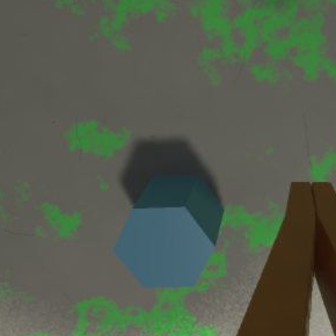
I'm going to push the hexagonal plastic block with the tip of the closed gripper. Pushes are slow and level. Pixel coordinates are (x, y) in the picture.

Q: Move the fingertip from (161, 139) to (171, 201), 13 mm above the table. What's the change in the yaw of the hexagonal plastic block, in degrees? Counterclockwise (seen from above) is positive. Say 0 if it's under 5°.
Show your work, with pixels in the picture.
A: In the picture, it goes mostly down.
The center of mass is at (172, 228). Projected to the push's height, it's at (175, 222).
The push's line passes through the center of mass.
Pushing down, through the center of mass, slides it with almost no turn.
Answer: 0
